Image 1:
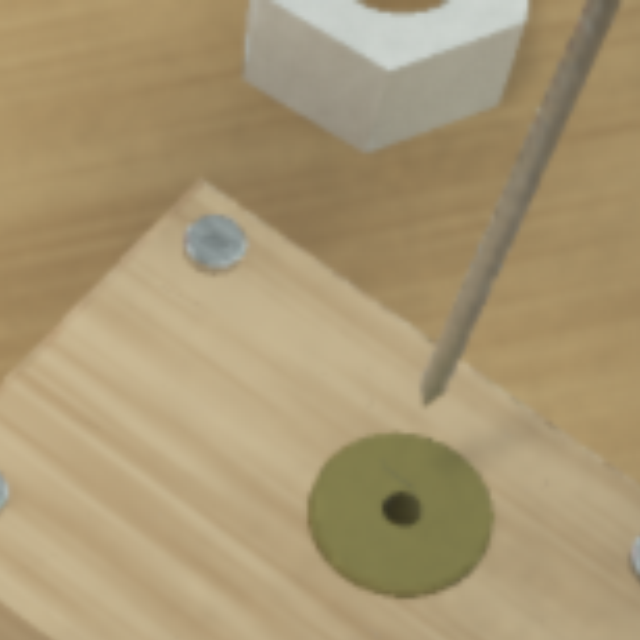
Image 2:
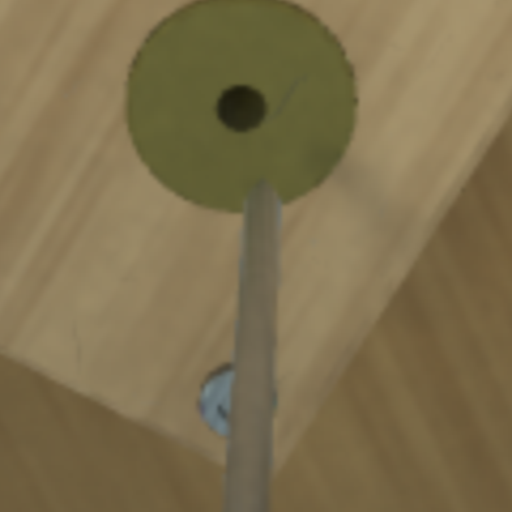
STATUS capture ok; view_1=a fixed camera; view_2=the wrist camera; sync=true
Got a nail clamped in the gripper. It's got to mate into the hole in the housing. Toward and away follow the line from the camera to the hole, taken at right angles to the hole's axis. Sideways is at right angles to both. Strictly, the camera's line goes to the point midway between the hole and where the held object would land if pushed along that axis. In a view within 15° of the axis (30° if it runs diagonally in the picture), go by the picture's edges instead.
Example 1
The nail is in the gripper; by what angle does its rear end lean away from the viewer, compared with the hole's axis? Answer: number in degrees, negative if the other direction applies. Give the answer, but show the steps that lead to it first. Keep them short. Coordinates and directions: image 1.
Leading end at (424,405)
30 mm back along its center line: (519,191)
If it were straight, that would be at (504,170)
The difference has a component of 14.6 px toward the viewer
At about 12.1 px/mm, that's 14.6 / 12.1 = 1.2 mm
Its rear end leans asin(1.2 / 30) = 2° that way, so its leading end points away from the viewer
Answer: -2

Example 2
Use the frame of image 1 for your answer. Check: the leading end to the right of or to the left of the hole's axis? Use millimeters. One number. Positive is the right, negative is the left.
-1.0

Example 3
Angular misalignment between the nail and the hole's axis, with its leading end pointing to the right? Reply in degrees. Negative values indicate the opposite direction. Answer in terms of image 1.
-3
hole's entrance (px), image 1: (402,509)
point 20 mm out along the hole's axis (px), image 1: (450,371)
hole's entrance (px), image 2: (241,108)
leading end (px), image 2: (263,180)
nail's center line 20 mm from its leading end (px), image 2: (254,356)
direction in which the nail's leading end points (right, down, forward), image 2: [0.05, -0.33, 0.94]
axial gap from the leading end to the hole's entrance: 13.3 mm
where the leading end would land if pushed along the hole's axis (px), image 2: (258,95)
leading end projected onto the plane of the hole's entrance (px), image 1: (393,495)

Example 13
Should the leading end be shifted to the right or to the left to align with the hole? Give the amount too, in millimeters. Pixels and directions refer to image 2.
1.1 mm left

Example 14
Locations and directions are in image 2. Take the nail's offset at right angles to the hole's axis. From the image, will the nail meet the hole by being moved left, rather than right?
Yes
